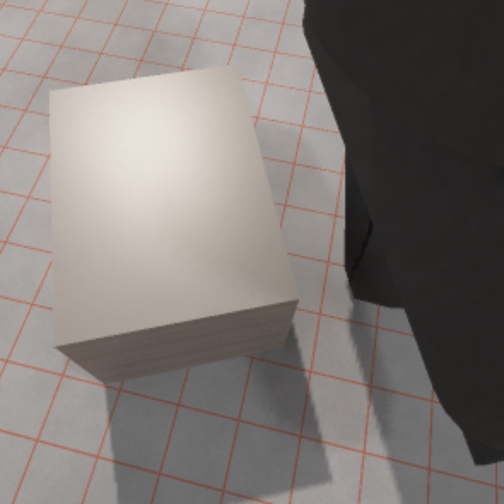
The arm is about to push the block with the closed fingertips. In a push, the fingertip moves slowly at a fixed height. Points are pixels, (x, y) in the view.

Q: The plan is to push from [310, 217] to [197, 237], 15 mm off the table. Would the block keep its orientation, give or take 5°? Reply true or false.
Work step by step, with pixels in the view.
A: In the view, it goes mostly left.
The center of mass is at [170, 224]. Projected to the push's height, it's at [174, 239].
The push's line passes through the center of mass.
Pushing left, through the center of mass, slides it with almost no turn.
Answer: true
